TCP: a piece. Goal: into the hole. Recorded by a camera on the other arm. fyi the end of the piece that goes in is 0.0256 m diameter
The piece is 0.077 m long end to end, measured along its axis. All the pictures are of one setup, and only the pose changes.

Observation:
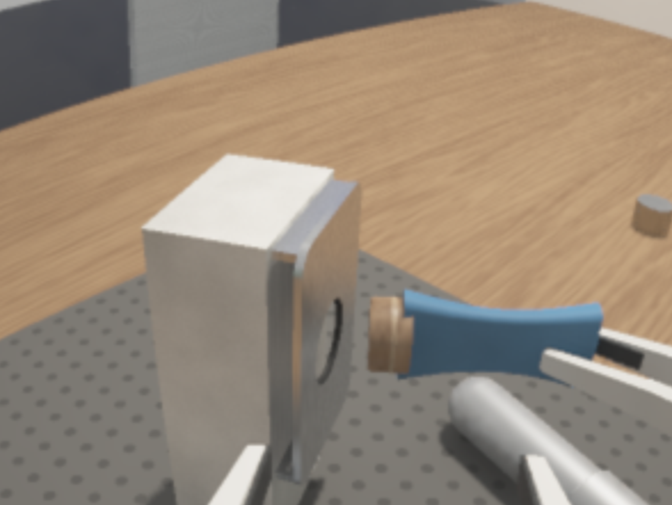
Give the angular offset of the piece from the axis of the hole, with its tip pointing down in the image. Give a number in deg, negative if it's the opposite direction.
9
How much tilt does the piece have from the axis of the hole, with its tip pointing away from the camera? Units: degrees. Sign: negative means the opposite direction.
-12
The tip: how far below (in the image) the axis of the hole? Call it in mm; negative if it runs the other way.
-5.2
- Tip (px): [368, 333]
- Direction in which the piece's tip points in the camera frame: [-1.00, -0.05, -0.04]

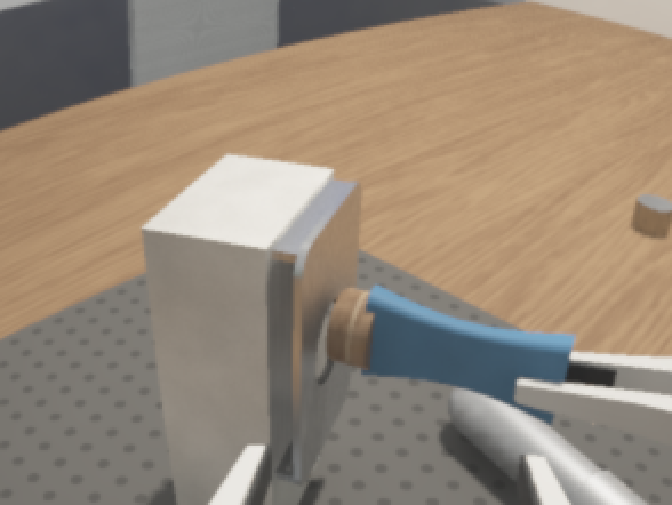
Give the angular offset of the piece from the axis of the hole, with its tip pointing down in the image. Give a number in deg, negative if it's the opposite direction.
-2
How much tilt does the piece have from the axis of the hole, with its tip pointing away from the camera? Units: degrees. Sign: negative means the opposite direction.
3
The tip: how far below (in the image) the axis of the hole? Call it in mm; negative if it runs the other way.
-6.6
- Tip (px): [339, 323]
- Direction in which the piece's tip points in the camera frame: [-0.95, -0.25, 0.20]

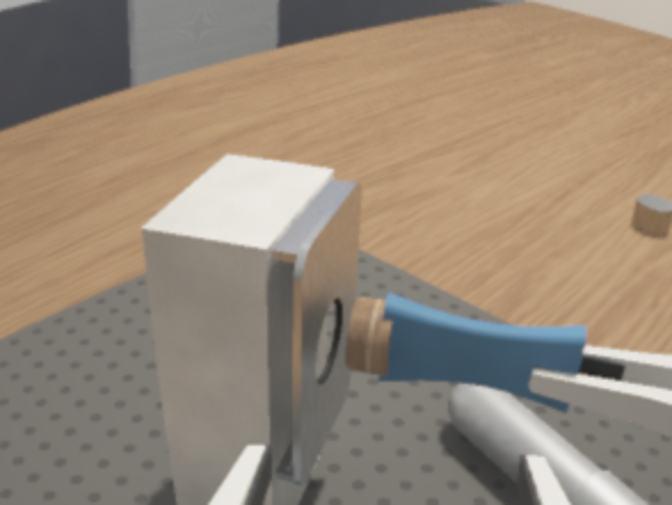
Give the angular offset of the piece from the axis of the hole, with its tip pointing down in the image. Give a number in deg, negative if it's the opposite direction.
3
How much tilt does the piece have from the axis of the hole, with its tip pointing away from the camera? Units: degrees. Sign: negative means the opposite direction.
-3
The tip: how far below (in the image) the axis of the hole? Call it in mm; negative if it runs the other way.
-4.3
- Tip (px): [352, 333]
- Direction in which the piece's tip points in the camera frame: [-0.98, -0.17, 0.10]

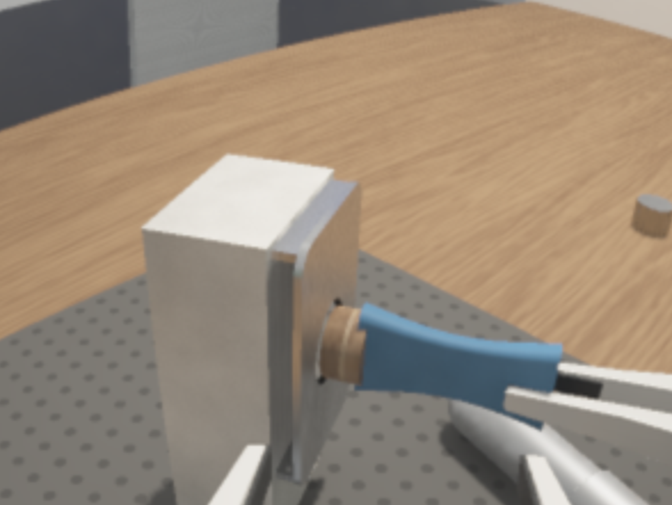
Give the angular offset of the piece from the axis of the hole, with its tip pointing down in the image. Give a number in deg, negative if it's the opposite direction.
0
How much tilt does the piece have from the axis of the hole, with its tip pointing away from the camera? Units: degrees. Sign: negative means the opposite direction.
0
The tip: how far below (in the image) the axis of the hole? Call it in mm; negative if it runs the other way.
0.0
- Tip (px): [330, 341]
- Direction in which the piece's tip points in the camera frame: [-0.97, -0.21, 0.15]

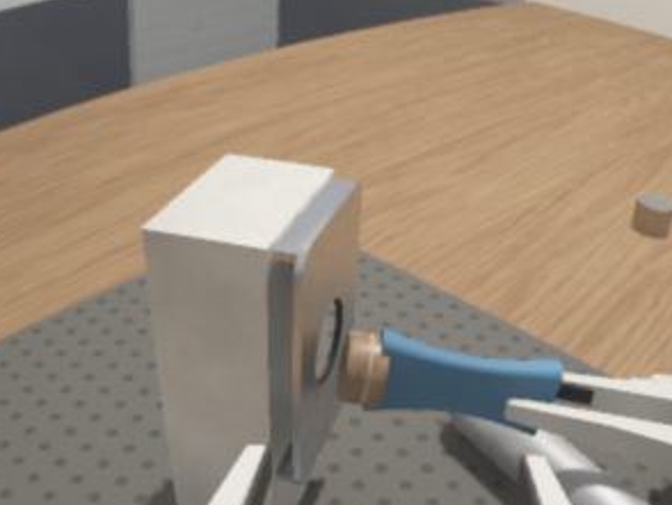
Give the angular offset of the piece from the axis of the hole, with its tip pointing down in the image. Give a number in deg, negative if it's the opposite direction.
3
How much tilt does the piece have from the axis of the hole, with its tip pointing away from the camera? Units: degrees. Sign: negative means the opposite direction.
-19
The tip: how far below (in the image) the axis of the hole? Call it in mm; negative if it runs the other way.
7.3
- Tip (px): [342, 365]
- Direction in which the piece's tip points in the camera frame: [-0.97, -0.15, -0.18]

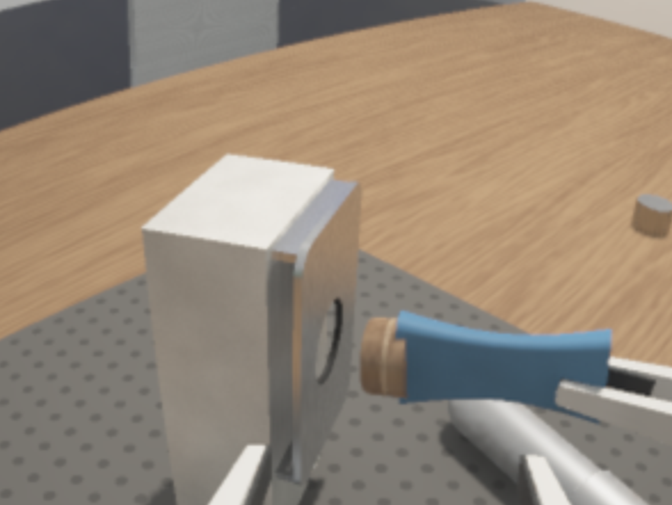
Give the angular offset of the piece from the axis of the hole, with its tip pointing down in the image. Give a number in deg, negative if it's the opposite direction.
7
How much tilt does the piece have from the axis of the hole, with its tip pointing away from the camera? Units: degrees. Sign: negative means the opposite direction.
3
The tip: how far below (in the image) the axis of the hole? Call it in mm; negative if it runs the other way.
2.0
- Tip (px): [368, 355]
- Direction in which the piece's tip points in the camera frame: [-0.97, -0.10, 0.20]

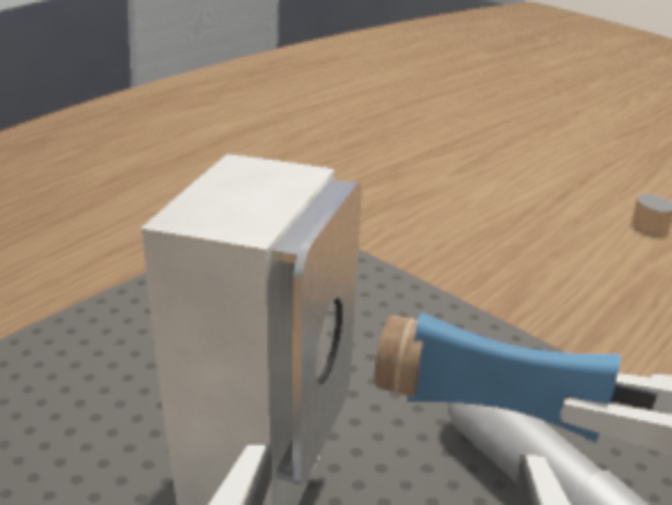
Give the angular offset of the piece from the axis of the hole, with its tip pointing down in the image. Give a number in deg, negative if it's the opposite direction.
0
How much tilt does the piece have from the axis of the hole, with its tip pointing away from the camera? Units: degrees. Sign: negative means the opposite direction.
0
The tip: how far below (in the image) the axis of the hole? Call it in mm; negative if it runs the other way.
-0.3
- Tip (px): [383, 351]
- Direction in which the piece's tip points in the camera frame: [-0.97, -0.21, 0.15]

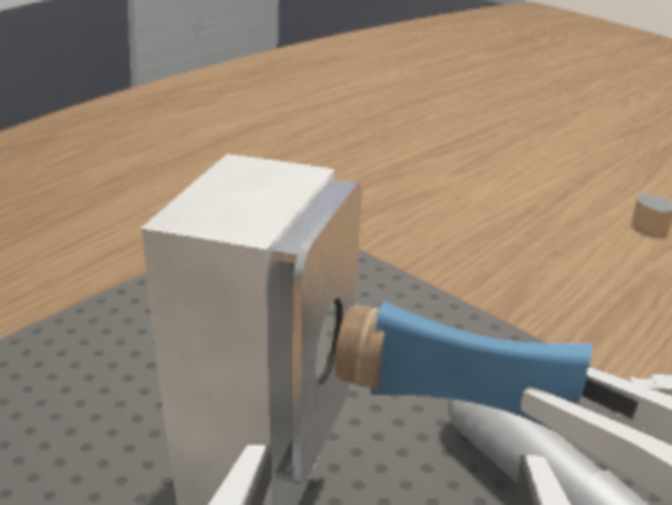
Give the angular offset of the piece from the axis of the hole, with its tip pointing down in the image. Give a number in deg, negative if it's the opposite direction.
0
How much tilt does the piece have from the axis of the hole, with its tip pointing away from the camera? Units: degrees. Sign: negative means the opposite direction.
0
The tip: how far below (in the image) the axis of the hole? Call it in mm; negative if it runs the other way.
-0.6
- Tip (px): [345, 342]
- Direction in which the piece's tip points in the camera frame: [-0.97, -0.21, 0.15]
